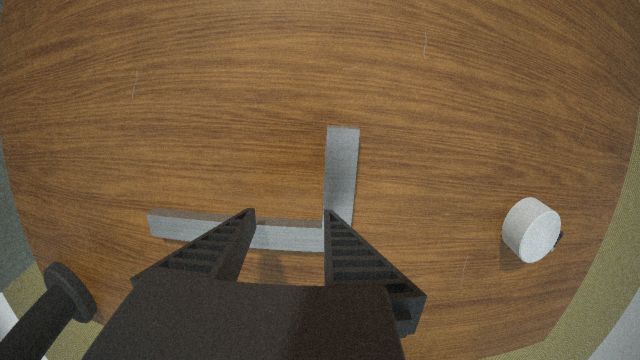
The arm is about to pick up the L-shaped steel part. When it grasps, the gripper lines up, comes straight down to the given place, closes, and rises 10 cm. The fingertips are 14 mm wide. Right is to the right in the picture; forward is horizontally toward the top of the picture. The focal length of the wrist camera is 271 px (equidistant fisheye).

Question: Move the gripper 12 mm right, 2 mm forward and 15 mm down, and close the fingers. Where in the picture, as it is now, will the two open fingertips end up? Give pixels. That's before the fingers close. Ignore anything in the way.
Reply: (278, 205) and (342, 206)

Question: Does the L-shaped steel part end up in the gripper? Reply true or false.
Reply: false
